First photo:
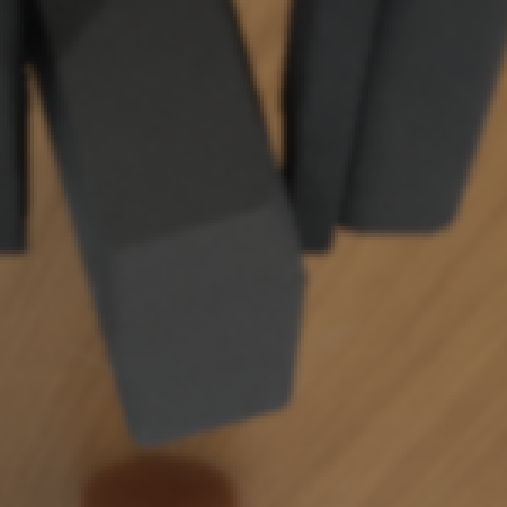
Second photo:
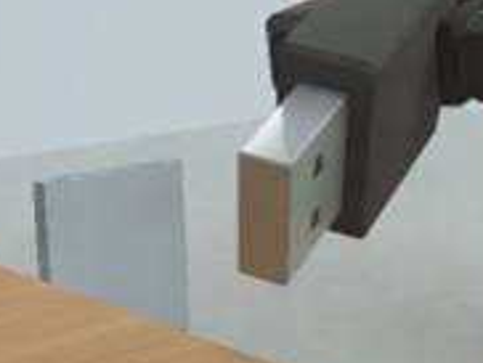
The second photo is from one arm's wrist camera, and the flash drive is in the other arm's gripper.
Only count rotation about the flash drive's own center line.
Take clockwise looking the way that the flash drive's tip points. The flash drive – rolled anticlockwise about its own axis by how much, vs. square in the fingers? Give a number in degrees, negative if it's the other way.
+15
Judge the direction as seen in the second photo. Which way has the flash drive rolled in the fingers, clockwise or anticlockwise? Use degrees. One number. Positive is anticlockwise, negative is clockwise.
-15
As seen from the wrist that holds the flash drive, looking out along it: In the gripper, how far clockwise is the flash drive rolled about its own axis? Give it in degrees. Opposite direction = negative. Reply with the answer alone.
-15
